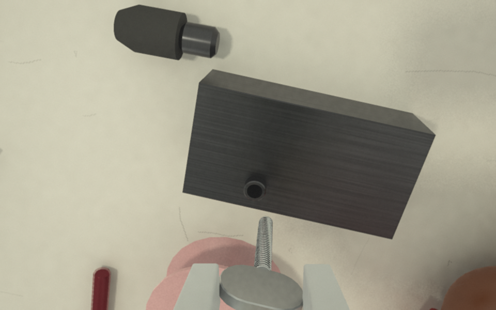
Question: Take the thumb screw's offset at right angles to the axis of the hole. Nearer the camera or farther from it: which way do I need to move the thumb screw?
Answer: Nearer the camera.
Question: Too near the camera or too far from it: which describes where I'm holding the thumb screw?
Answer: Too far from it.
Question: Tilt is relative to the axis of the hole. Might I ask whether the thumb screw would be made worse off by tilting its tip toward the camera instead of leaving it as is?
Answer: No
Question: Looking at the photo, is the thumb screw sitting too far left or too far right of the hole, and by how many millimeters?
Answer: Too far right, 5 mm
